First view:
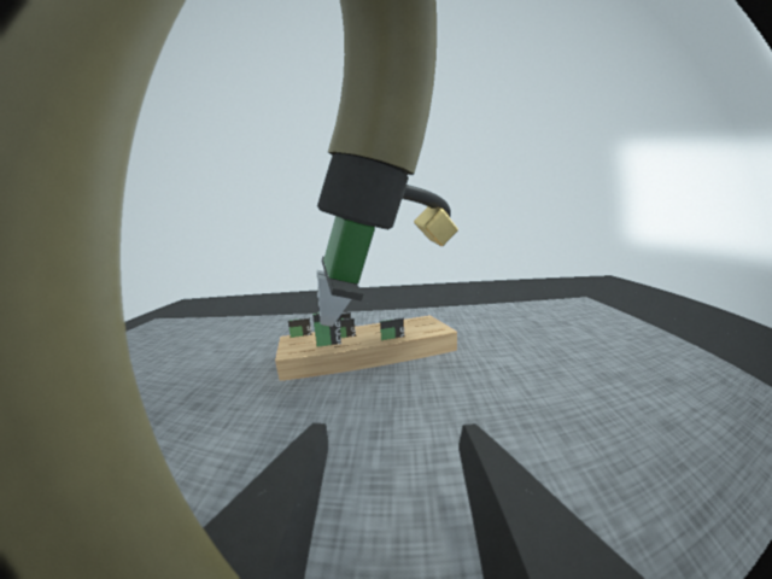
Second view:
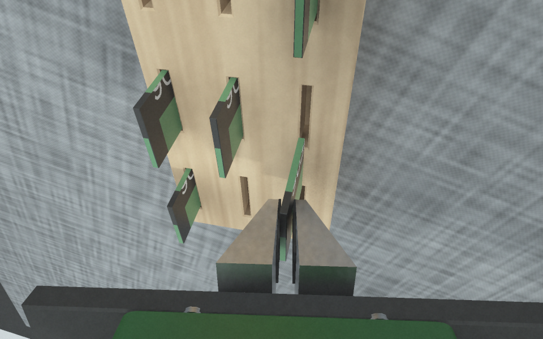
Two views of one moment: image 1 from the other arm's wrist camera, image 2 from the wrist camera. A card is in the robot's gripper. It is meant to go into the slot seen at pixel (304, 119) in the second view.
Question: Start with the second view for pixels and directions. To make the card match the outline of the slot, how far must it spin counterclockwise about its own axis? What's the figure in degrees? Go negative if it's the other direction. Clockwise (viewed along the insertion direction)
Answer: 0.0
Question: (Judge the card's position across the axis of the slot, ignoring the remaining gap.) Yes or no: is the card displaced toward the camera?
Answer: No
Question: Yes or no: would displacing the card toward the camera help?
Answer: Yes
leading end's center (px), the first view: x=329, y=345
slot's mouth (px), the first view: x=347, y=345
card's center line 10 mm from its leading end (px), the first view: x=327, y=335
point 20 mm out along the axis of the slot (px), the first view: x=345, y=325
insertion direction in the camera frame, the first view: [0.07, 0.98, 0.21]
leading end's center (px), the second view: x=300, y=163
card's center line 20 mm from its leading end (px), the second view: x=290, y=207
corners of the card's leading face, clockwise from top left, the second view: x=298, y=137, x=304, y=138, x=301, y=187, x=296, y=186
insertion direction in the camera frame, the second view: [0.22, -0.71, 0.67]
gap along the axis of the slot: 2 mm
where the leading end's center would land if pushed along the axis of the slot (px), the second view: x=301, y=159
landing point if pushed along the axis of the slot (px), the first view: x=329, y=347
